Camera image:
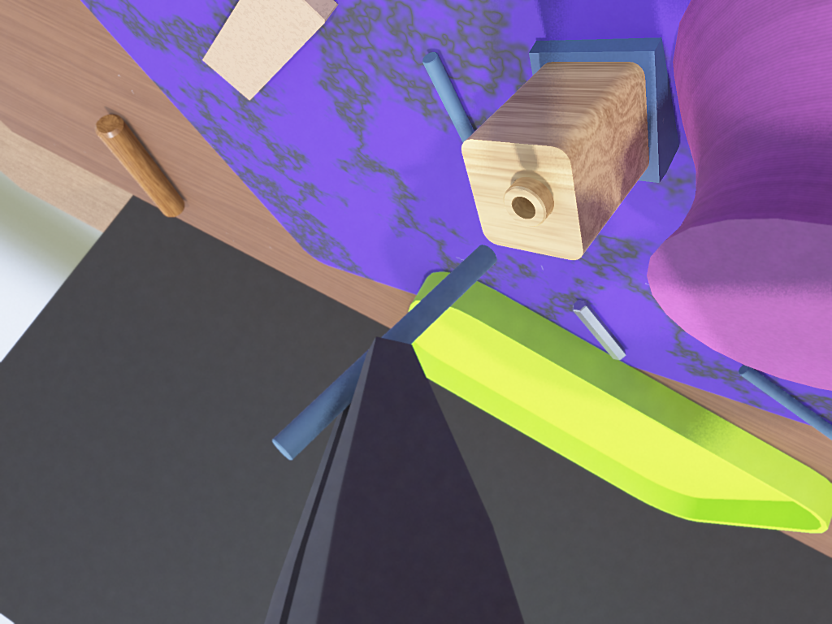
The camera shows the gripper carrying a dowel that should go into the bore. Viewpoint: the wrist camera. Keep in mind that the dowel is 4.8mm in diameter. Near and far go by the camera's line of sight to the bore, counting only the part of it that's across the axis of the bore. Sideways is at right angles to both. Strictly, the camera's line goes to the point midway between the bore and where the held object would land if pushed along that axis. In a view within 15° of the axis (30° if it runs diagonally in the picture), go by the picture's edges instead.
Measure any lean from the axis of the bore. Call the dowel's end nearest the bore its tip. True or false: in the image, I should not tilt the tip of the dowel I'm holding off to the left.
False

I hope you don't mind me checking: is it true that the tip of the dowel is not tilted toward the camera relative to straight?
No

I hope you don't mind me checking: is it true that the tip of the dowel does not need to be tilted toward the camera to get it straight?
Yes

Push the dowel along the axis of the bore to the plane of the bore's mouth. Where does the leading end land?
(524, 211)

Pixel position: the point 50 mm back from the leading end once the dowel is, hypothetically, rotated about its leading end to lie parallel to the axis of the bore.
(328, 438)

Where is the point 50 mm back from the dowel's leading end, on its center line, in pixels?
(306, 426)

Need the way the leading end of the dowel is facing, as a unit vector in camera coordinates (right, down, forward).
[0.67, -0.63, 0.40]

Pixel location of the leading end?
(488, 253)

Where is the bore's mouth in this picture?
(523, 207)

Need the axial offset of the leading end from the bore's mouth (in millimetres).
15 mm
